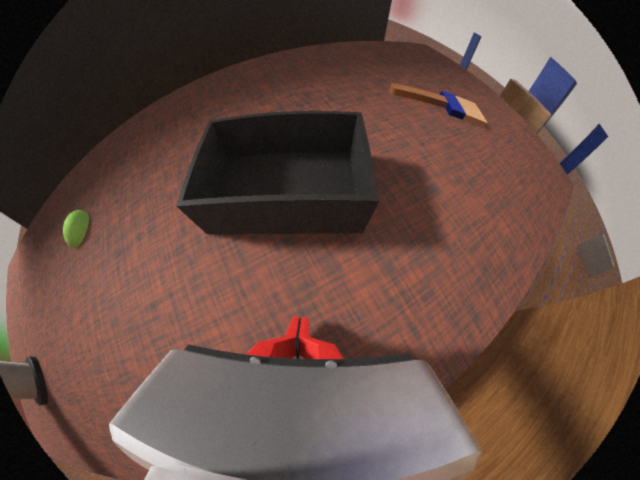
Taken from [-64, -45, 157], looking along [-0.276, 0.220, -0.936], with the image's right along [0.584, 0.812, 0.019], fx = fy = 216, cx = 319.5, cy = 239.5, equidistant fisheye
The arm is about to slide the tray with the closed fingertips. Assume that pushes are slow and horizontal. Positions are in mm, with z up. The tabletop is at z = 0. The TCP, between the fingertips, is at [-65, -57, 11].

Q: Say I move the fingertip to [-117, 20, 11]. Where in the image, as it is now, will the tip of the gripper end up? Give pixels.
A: [344, 208]

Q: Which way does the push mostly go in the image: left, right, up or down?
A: up

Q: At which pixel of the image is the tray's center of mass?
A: [281, 174]

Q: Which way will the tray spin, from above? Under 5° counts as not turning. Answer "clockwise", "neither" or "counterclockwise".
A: counterclockwise

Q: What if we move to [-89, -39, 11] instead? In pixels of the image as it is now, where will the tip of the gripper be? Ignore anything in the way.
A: [301, 282]

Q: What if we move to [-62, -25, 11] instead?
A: [341, 301]

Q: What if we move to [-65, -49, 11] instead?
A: [310, 320]

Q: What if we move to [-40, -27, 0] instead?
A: [356, 328]
